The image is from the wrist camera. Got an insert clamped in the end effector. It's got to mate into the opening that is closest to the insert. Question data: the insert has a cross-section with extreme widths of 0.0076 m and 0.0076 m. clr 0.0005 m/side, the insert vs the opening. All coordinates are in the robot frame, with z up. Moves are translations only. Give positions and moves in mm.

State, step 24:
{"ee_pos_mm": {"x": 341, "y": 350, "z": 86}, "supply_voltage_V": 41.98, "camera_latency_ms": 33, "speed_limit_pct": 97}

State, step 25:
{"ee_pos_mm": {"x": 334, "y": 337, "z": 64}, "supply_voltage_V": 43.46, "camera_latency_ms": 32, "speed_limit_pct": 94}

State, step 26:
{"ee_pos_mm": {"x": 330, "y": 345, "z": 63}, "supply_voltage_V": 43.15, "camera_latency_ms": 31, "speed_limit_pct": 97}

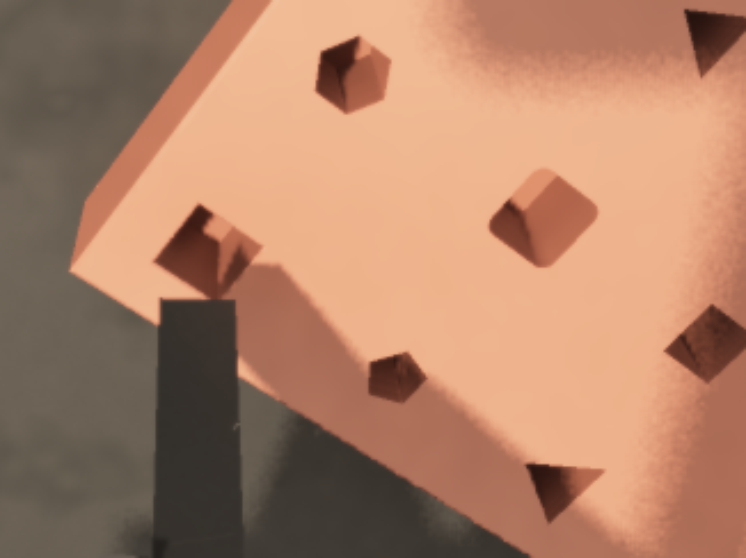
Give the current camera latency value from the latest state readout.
31 ms
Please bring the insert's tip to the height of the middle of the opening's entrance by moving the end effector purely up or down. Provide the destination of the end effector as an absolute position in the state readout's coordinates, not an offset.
{"x": 330, "y": 345, "z": 50}
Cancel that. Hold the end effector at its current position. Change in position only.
{"x": 0, "y": 0, "z": 0}
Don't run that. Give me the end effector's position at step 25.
{"x": 334, "y": 337, "z": 64}
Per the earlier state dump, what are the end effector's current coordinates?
{"x": 330, "y": 345, "z": 63}
